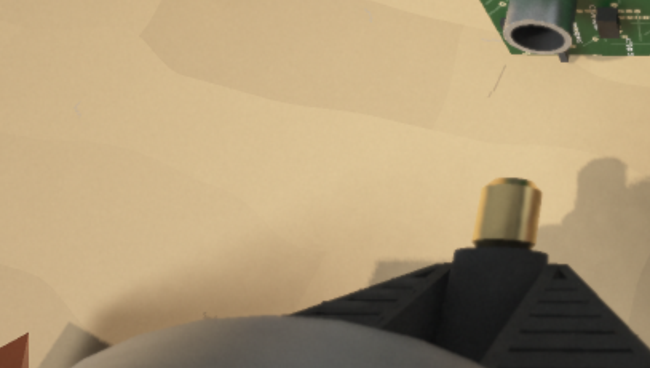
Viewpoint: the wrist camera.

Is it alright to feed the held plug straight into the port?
Yes. It's lined up and straight, so push it straight in.

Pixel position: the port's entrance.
(537, 38)

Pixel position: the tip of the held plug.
(513, 182)

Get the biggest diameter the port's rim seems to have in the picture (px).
55 px

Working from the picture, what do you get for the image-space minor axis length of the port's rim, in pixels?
26 px

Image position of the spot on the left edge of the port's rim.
(510, 33)

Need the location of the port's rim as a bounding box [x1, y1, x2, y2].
[510, 24, 565, 51]

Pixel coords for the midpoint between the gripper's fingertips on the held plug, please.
(503, 276)

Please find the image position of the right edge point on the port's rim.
(564, 42)

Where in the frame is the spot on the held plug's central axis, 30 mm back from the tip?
(487, 347)

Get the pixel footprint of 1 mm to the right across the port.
4.2

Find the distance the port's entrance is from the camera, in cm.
12.8 cm

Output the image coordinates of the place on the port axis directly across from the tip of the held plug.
(513, 182)

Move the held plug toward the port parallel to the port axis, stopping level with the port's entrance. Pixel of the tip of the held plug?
(537, 38)

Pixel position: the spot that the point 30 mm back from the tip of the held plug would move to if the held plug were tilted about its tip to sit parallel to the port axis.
(486, 347)
